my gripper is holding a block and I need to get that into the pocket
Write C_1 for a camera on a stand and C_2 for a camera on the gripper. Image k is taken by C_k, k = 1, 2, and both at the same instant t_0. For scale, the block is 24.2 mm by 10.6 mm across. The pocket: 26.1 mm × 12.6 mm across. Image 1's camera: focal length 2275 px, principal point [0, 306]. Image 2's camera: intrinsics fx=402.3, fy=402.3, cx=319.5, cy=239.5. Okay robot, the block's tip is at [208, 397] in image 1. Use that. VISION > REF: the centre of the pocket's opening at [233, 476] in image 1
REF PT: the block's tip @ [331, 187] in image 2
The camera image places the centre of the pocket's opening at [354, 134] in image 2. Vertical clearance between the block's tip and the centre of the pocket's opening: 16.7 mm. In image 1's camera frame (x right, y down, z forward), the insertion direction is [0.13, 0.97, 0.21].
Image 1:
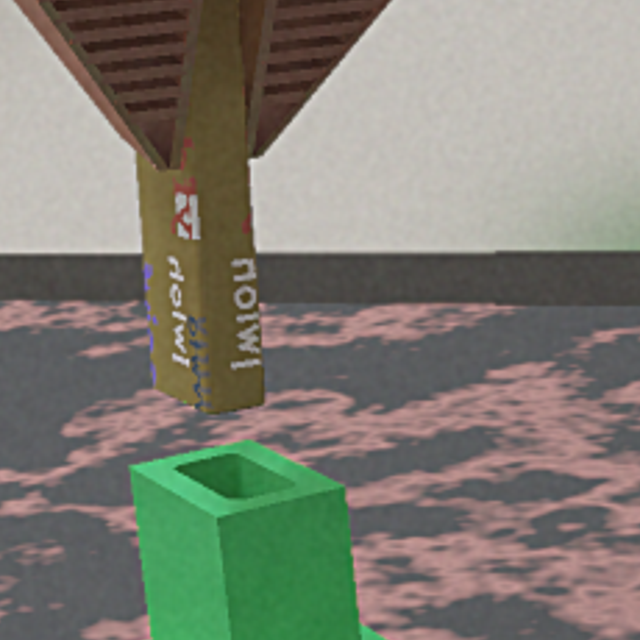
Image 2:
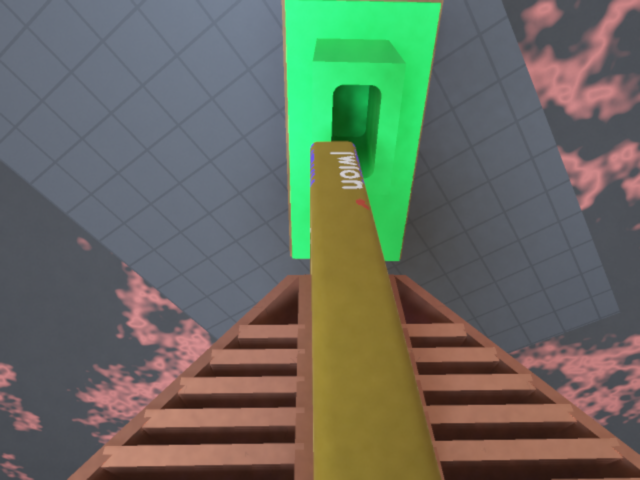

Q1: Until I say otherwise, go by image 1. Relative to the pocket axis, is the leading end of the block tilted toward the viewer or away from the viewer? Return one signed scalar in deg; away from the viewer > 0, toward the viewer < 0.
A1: -1.4
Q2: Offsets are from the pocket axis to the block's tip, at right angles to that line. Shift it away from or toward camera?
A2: Away
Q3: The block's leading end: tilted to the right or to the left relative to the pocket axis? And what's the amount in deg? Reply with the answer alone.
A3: 2.4 degrees left
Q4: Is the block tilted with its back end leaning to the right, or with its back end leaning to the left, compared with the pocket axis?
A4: right
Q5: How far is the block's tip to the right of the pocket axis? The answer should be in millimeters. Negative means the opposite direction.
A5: -2.6
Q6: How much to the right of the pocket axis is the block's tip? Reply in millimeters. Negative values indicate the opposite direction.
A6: -2.6
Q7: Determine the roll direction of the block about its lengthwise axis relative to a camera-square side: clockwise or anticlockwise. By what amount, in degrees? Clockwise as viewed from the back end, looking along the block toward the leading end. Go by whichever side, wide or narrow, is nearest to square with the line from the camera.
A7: 23.4 degrees anticlockwise
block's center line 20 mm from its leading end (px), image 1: [199, 277]
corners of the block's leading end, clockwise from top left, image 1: [153, 388], [206, 379], [266, 405], [210, 415]
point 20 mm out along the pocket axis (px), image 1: [220, 361]
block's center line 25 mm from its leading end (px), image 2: [337, 245]
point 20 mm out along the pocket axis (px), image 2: [358, 165]
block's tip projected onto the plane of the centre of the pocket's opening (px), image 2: [331, 160]
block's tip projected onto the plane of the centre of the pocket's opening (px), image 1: [219, 494]
